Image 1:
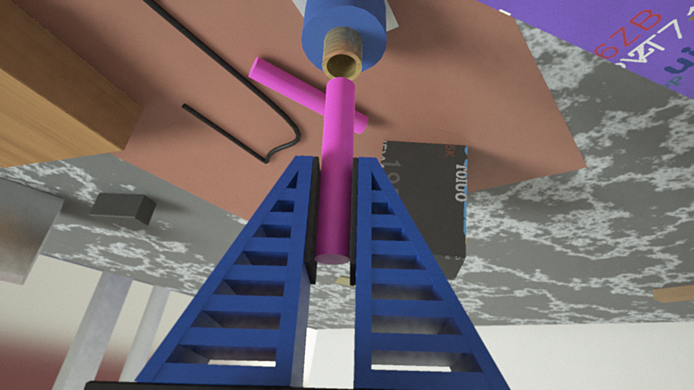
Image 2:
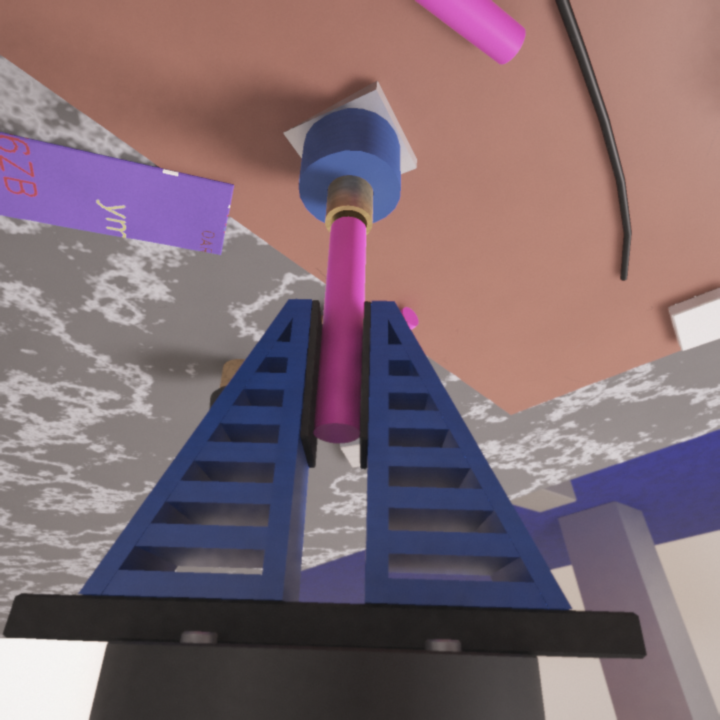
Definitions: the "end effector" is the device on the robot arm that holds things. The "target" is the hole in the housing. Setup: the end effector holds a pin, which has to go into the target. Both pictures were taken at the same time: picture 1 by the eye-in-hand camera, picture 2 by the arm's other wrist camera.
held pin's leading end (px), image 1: [341, 87]
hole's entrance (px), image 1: [342, 66]
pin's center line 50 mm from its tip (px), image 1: [333, 236]
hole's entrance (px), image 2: [348, 223]
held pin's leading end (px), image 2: [348, 230]
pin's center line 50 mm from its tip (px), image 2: [338, 404]
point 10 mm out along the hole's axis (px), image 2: [347, 252]
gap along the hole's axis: 5.7 mm
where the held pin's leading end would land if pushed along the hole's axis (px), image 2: [349, 214]
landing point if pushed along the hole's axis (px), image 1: [341, 74]

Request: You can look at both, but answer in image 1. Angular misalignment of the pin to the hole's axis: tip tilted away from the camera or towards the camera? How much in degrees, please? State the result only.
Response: towards, 4°

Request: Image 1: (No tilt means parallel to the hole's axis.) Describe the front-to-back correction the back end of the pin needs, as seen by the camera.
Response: Leaning toward the camera

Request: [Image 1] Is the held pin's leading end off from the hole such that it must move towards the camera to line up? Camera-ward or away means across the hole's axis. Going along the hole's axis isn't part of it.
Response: yes

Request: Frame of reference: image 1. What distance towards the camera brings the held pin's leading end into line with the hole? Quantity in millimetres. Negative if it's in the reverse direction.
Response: +3.3
